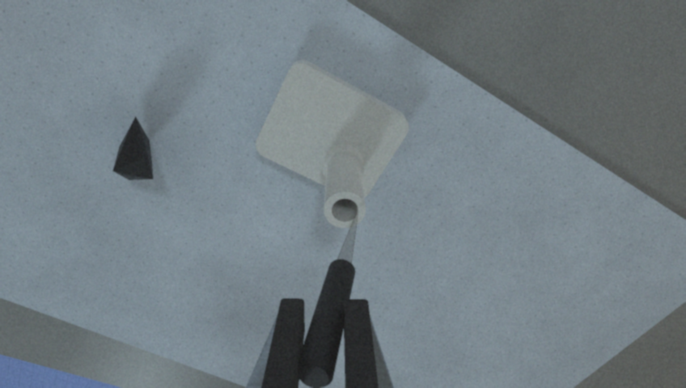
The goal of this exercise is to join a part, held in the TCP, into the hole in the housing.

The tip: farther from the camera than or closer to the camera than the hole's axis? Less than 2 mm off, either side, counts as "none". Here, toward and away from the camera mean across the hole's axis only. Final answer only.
none
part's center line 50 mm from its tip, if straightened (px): [363, 291]
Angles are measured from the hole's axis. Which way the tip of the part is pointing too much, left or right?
It points too much to the right.
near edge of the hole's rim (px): [344, 198]
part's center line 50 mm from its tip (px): [338, 282]
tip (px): [357, 214]
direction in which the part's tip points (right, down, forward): [0.17, -0.39, 0.91]
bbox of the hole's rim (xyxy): [331, 198, 358, 221]
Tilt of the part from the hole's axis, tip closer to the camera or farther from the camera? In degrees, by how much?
farther, 4.5°
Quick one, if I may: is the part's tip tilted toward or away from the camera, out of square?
Away
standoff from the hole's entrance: 2.1 mm
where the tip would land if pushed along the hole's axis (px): [356, 211]
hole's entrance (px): [344, 210]
